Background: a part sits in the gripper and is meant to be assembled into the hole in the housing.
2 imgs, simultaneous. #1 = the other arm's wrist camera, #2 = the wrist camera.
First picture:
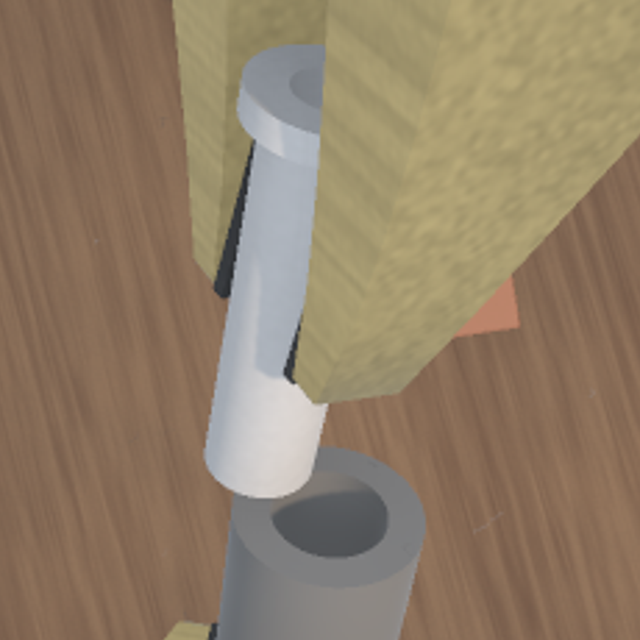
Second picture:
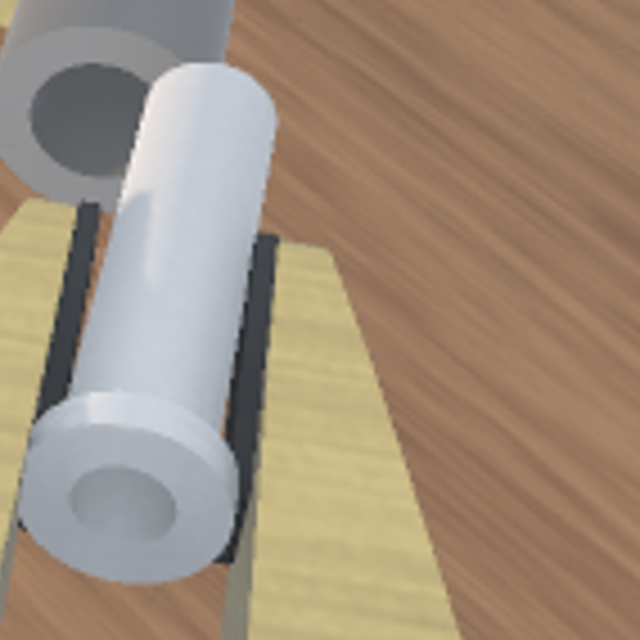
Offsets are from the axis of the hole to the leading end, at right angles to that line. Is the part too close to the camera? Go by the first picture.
No.

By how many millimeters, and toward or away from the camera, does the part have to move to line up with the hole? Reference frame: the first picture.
3.8 mm toward the camera.

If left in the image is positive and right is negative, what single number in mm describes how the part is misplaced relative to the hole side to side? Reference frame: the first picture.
+5.3 mm

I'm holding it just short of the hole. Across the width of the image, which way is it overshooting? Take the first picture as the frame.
To the left.

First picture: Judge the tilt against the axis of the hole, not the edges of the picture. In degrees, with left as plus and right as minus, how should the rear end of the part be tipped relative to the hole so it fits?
+2.8°

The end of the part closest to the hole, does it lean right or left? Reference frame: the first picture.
It leans left.
